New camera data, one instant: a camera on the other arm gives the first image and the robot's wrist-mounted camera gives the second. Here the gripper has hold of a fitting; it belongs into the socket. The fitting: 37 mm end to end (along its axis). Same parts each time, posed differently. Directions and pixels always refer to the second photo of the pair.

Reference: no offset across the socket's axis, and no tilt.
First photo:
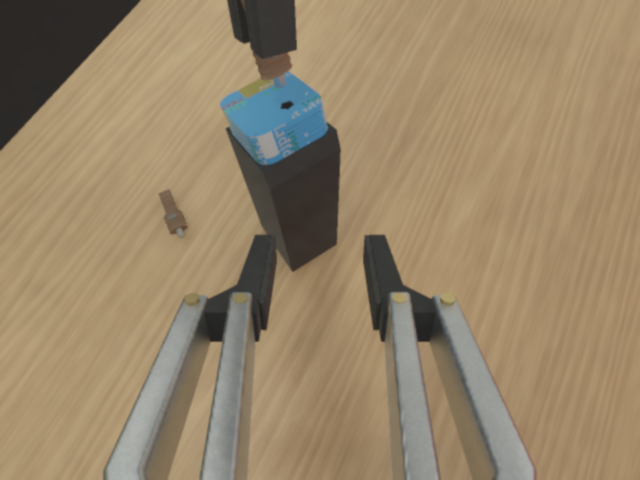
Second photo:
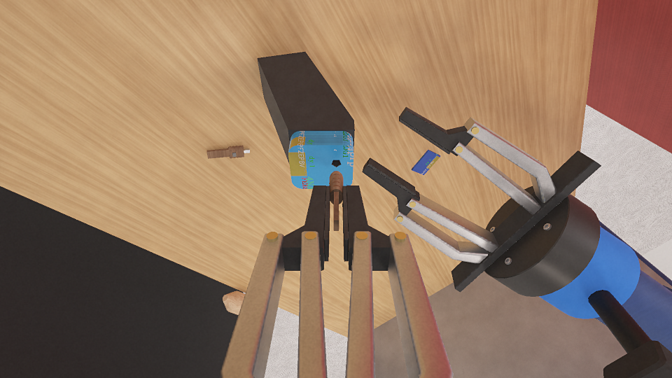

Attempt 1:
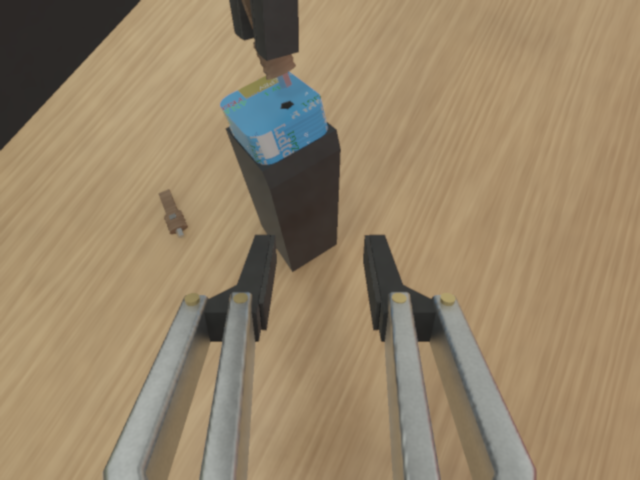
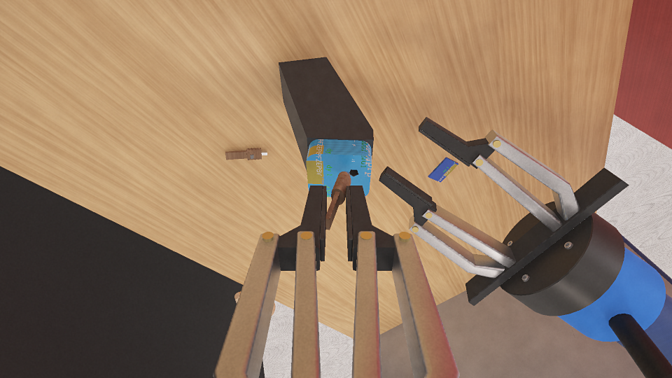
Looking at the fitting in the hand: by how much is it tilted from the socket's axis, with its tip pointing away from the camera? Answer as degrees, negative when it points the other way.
0.2
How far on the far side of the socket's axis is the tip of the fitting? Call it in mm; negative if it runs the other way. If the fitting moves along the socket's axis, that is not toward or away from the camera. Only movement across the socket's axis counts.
-3.4
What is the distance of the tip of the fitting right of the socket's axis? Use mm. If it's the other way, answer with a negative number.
-3.8
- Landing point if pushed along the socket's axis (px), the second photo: (347, 168)
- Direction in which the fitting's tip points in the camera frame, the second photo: [0.27, -0.67, 0.69]
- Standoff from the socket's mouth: 4.9 mm

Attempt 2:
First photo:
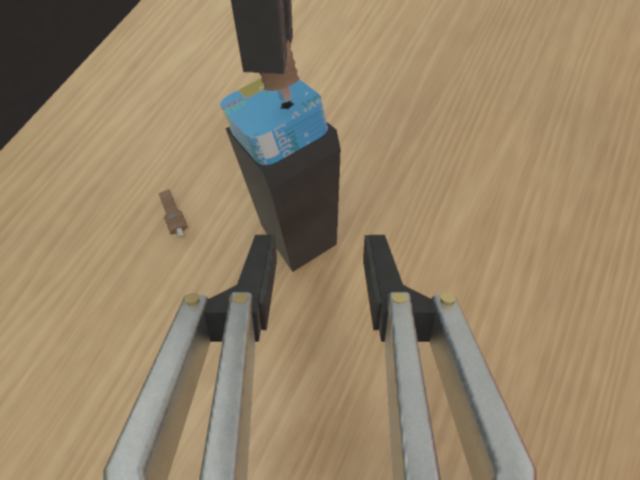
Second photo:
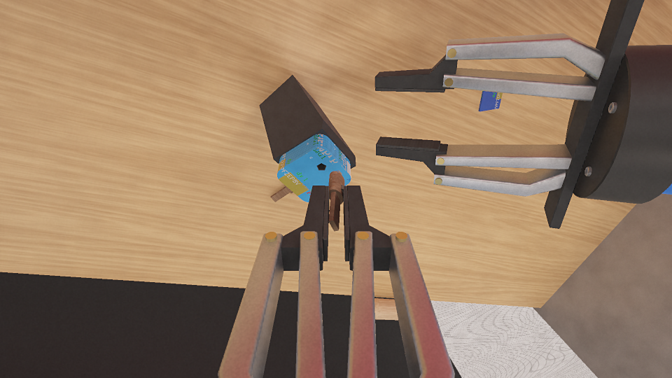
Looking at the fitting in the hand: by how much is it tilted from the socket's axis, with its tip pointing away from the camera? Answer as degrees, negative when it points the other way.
-0.3
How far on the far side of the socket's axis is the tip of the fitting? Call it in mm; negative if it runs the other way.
-3.4
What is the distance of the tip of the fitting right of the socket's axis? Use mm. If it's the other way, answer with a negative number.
9.0
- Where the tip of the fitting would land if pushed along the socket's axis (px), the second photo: (337, 162)
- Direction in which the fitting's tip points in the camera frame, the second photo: [0.05, -0.70, 0.71]
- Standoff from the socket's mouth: 8.7 mm
